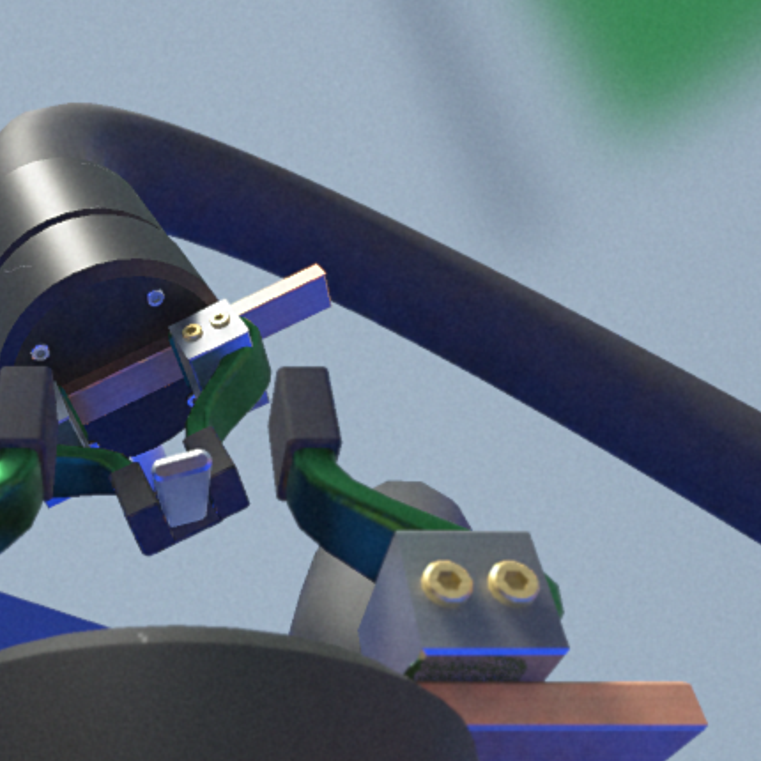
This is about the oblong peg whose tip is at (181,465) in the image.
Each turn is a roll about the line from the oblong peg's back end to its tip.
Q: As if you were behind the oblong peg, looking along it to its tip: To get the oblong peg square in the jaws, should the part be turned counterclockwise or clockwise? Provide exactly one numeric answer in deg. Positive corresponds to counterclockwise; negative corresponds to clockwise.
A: -11
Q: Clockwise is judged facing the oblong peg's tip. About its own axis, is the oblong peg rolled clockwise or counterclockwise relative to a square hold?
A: clockwise
